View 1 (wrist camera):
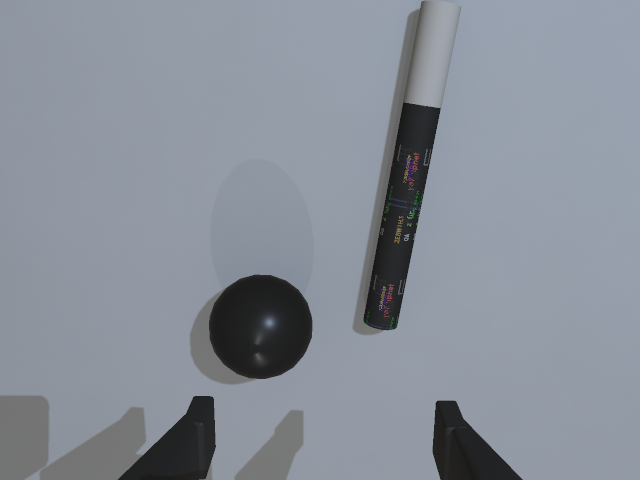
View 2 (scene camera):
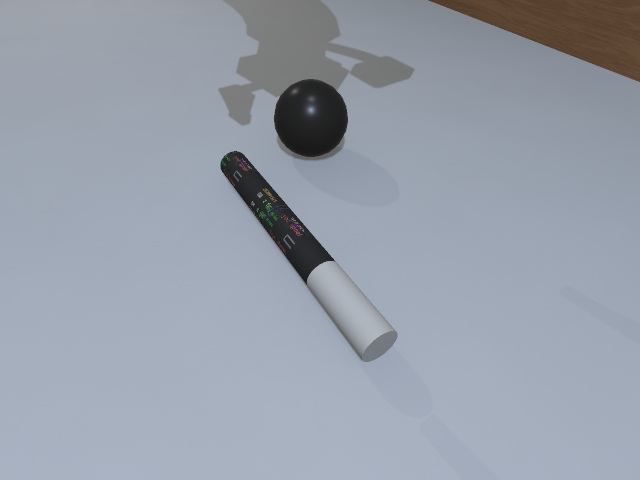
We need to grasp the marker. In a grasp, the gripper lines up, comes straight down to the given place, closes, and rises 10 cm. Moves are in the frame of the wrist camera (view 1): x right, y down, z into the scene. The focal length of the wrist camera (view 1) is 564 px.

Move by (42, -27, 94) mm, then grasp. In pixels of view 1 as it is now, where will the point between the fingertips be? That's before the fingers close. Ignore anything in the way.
(412, 300)

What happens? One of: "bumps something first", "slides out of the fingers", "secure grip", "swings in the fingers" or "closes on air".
secure grip
